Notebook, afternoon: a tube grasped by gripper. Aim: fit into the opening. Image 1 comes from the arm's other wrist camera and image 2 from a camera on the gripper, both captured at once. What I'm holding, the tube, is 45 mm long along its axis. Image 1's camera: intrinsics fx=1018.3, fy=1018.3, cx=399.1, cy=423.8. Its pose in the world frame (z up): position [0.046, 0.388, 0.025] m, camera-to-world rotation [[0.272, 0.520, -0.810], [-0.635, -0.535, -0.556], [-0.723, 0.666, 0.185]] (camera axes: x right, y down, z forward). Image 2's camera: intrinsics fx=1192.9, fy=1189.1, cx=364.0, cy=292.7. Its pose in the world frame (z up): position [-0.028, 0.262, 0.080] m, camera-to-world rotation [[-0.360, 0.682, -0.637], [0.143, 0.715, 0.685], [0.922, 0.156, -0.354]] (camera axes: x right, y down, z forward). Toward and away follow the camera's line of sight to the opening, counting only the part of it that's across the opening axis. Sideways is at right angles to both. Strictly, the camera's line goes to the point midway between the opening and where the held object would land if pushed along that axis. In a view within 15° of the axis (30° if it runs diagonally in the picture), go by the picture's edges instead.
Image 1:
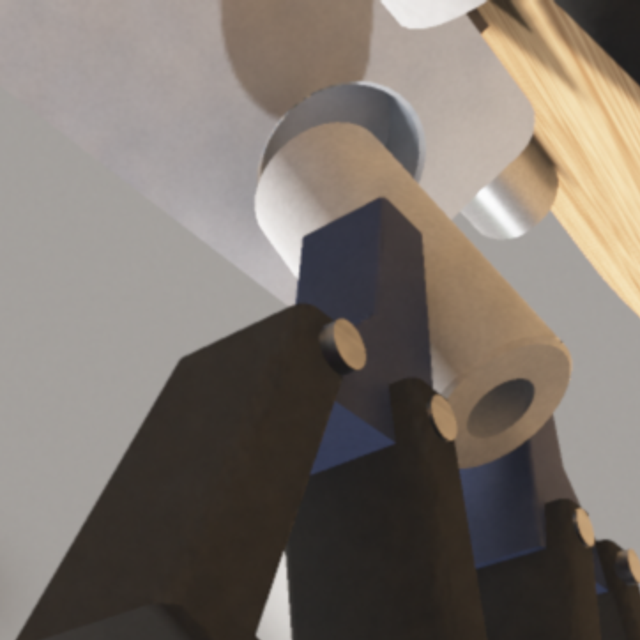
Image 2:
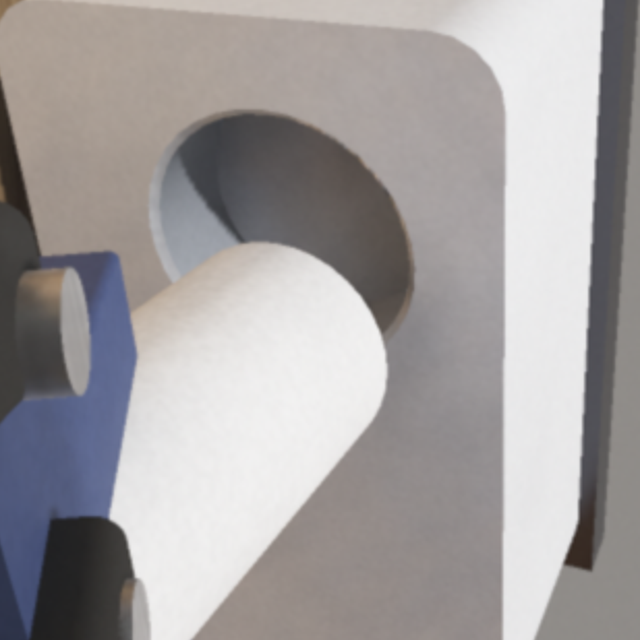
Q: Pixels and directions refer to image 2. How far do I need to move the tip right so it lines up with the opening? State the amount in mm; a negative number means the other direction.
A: -6.2
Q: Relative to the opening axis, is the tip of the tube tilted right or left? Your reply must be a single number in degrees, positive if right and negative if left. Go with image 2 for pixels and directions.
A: 5
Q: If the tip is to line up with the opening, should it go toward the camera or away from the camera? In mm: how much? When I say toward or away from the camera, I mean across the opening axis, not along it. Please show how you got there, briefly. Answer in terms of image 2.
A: Image 2: tip at (279, 350), opening at (276, 246)
Image 1: tip at (322, 188), opening at (343, 169)
Let g be the gap along the axis, d the offset away from image 2's camera, and s the offset to the right in image 2
s ≈ 6.2 mm
In image 2 it looks 6.5 mm out along the axis: 0.64 g + 0.76 d - 0.03 s = 6.5
In image 1 it looks 0.1 mm out along the axis: 0.58 g - 0.68 d - 0.45 s = 0.1
Solving: g = 7.7 mm, d = 2.3 mm
=> 2.3 mm toward
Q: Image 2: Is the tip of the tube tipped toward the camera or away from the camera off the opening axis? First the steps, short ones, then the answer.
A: If it were straight, the tube would be seen about 44° from end-on
It's seen about 38° from end-on
Its tail end leans 44 - 38 = 6° toward the camera, so its tip points away from the camera
=> away
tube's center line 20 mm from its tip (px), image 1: (392, 275)
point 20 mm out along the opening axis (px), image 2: (162, 368)
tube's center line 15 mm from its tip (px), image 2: (189, 433)
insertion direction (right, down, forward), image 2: [0.38, -0.50, 0.78]
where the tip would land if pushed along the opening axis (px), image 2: (315, 306)
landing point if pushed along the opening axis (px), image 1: (303, 163)
